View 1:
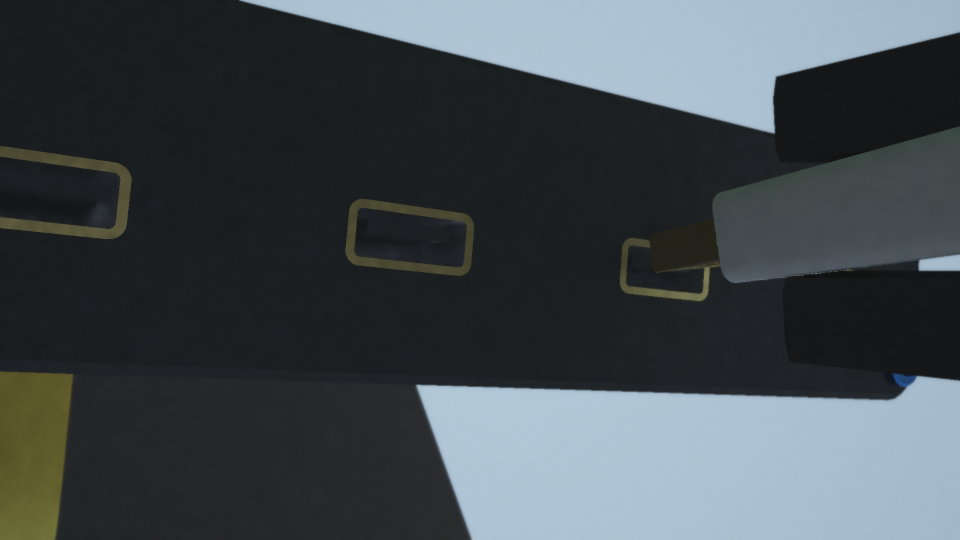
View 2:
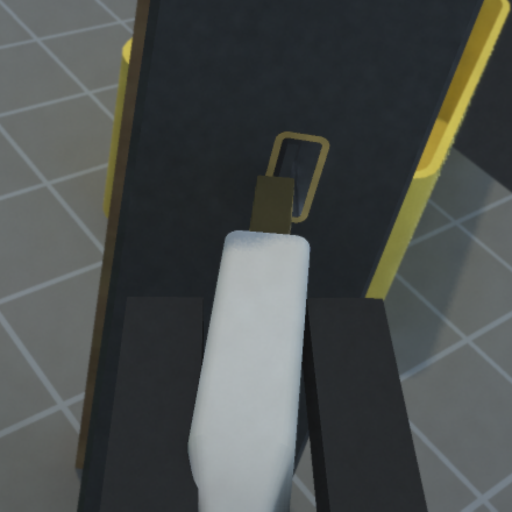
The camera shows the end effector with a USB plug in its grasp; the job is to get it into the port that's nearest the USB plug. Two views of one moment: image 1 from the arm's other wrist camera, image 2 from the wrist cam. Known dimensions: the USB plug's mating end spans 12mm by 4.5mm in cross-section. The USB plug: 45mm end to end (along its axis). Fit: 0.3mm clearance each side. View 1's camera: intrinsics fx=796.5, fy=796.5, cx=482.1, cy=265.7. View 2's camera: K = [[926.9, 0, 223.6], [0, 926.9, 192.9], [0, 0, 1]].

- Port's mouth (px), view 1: (666, 270)
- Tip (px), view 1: (688, 250)
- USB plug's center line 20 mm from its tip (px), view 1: (831, 222)
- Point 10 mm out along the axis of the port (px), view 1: (724, 269)
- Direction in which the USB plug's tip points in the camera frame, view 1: [-0.47, 0.12, 0.88]
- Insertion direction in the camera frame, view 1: [-0.47, 0.01, 0.88]
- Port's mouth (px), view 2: (291, 178)
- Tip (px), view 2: (274, 213)
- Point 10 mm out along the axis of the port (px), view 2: (295, 231)
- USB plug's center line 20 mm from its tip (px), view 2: (259, 333)
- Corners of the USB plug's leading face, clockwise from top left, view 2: (257, 173), (294, 176), (289, 250), (254, 247)
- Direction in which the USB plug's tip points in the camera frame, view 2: [0.12, -0.63, 0.77]
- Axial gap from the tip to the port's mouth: 5.5 mm
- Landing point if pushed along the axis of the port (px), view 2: (272, 185)
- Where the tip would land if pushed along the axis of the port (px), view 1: (658, 251)

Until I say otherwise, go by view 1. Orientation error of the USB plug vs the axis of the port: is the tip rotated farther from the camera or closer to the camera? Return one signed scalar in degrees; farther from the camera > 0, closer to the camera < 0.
0

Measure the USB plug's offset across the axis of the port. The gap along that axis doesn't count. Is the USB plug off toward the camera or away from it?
toward

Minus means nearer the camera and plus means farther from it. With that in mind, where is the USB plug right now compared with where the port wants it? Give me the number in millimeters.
-1.3 mm

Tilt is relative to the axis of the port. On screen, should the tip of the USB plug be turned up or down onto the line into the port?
up

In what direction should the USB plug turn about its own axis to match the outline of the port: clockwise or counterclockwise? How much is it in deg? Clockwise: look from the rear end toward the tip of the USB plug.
10° clockwise

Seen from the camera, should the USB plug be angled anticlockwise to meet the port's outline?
No
